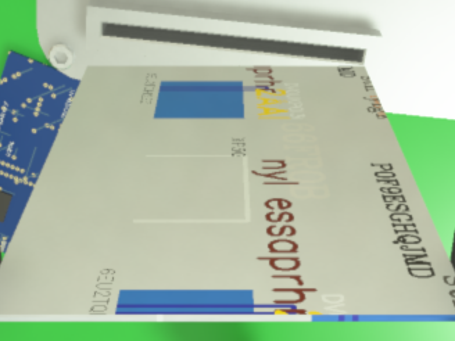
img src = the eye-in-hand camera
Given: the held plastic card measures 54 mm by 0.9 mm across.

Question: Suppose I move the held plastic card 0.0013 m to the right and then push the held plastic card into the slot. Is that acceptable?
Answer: No. Turn the held plastic card 6° clockwise, as seen from its rear end. Then make that move, and guide it straight in.
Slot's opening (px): (233, 43)
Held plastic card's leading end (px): (226, 67)
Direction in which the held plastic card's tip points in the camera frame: [0.00, -0.50, 0.86]
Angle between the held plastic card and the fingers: 0°
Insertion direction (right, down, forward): [0.01, -0.51, 0.86]
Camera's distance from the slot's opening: 18.9 cm
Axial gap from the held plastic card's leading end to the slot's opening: 0.0169 m
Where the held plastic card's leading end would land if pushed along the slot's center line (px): (227, 42)
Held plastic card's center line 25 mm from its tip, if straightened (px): (224, 115)
